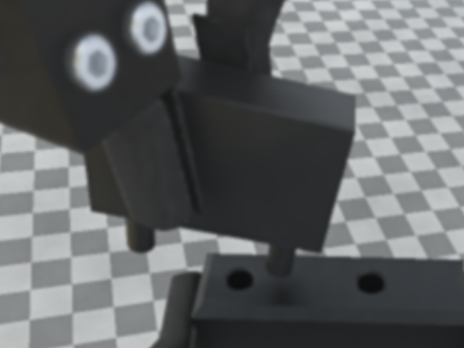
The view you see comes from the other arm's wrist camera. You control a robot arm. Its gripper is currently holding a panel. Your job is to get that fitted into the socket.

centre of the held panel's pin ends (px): (211, 258)
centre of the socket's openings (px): (305, 279)
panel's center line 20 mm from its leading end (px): (217, 178)
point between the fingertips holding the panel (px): (211, 175)
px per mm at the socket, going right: 4.7
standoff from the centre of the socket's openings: 5.7 mm
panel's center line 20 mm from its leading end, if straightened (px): (192, 179)
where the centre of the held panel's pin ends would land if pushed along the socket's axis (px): (215, 276)

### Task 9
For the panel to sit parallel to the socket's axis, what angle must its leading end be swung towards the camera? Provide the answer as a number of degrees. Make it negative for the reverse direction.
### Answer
0

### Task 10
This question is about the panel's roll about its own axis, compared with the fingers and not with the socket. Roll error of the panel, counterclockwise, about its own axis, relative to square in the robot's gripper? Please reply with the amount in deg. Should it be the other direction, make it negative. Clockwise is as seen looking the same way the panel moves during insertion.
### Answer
25

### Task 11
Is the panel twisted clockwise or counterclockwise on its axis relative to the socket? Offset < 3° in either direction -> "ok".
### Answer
ok

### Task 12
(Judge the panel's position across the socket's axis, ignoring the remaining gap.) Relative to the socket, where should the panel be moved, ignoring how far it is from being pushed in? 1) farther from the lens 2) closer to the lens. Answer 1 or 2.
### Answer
2
